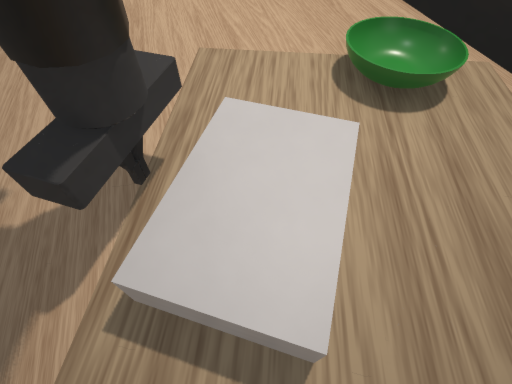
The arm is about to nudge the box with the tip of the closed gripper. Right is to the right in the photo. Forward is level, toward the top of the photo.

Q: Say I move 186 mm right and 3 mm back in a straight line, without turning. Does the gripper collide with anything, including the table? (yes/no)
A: yes
